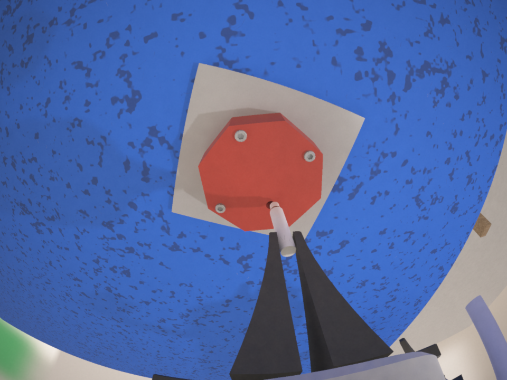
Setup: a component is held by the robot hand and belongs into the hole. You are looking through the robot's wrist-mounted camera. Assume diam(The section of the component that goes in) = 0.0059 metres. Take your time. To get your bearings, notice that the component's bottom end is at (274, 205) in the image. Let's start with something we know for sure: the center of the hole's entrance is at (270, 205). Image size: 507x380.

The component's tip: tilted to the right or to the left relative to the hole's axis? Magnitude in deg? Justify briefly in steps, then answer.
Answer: Tip at (274, 205)
30 mm back along its center line: (284, 238)
If it were straight, that would be at (279, 237)
The difference has a component of 5.4 px to the right
At about 1.9 px/mm, that's 5.4 / 1.9 = 2.8 mm
Its rear end leans asin(2.8 / 30) = 5° that way, so its tip points to the left
So: left, 5°
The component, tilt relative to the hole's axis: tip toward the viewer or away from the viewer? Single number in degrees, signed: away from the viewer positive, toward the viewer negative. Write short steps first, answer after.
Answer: Tip at (274, 205)
30 mm back along its center line: (284, 238)
If it were straight, that would be at (279, 237)
The difference has a component of 2.4 px away from the viewer
At about 1.38 px/mm, that's 2.4 / 1.38 = 1.7 mm
Its rear end leans asin(1.7 / 30) = 3° that way, so its tip points toward the viewer
So: -3
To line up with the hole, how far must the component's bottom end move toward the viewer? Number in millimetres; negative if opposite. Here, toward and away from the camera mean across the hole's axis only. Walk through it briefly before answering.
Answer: Tip at (274, 205), hole at (270, 205)
Gap along the axis ≈ 4.3 mm
Pushed straight in, it lands at (273, 201)
Its miss has a component of 3.1 px toward the viewer
Scale that way ≈ 1.28 px/mm
Offset = 3.1 / 1.28 = 2.4 mm
So: -2.4
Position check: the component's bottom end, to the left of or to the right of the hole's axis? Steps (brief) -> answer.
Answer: Tip at (274, 205), hole at (270, 205)
Gap along the axis ≈ 4.3 mm
Pushed straight in, it lands at (273, 201)
Its miss has a component of 3.3 px to the right
Scale that way ≈ 1.55 px/mm
Offset = 3.3 / 1.55 = 2.1 mm
So: right
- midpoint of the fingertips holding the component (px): (284, 234)
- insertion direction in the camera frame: [-0.01, -0.51, 0.86]
